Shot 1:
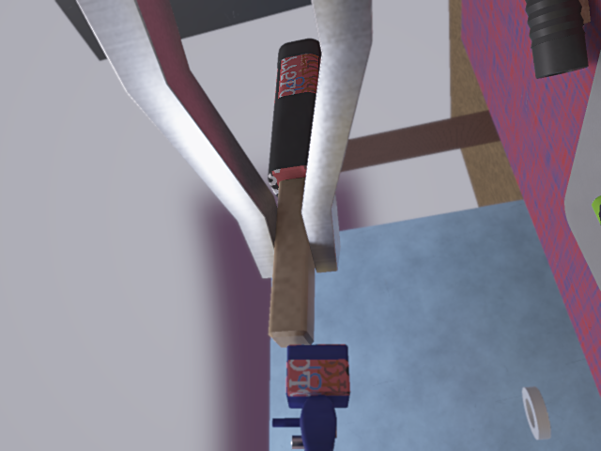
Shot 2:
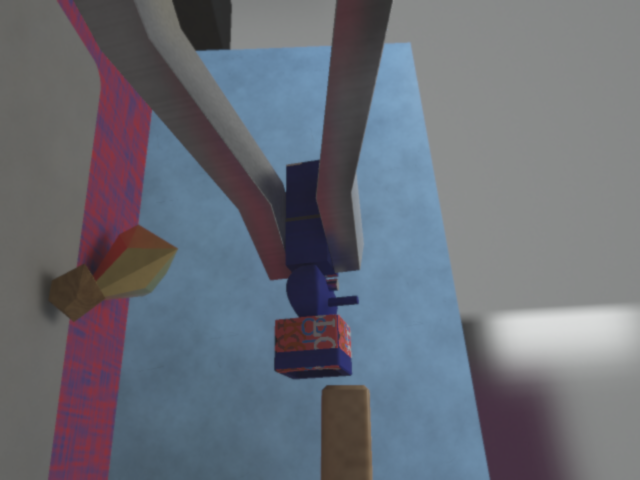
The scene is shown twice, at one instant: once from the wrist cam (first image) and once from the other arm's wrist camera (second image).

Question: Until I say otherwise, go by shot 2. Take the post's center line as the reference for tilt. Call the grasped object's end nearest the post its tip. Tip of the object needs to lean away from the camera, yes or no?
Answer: No
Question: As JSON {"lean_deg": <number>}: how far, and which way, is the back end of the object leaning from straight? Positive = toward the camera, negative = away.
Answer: {"lean_deg": 2.2}
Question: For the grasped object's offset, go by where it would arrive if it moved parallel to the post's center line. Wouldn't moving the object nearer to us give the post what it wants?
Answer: Yes
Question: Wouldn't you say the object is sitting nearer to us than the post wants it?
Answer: No
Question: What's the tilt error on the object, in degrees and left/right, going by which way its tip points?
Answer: 1.8° right
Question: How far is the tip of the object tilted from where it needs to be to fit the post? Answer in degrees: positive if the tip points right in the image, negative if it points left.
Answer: +1.8°
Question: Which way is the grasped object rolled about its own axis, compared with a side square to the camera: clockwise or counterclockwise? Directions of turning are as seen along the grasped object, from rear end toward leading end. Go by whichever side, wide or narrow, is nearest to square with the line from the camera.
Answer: clockwise
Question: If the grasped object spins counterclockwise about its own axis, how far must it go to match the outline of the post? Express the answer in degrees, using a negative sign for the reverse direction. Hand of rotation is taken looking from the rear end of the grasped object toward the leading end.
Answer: 12.9
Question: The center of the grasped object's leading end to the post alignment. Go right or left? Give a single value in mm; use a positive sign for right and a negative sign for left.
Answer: 7
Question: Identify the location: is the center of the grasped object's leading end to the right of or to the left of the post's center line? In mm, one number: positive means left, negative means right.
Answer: 7
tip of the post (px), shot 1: (291, 341)
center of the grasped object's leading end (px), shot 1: (317, 354)
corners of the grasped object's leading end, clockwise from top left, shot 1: (286, 343), (348, 343), (345, 364), (290, 364)
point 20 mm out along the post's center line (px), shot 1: (287, 426)
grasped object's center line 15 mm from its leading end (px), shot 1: (318, 418)
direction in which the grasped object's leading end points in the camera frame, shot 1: [0.00, -0.80, 0.60]
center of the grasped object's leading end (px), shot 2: (314, 373)
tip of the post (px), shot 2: (344, 388)
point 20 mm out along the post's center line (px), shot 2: (343, 299)
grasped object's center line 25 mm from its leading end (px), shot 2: (312, 267)
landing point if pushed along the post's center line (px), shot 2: (314, 388)
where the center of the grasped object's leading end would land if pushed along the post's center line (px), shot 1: (317, 341)
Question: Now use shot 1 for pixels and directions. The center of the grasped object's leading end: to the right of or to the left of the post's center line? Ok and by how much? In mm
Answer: right, 7 mm
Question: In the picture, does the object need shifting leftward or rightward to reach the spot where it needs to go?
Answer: It needs shifting leftward.
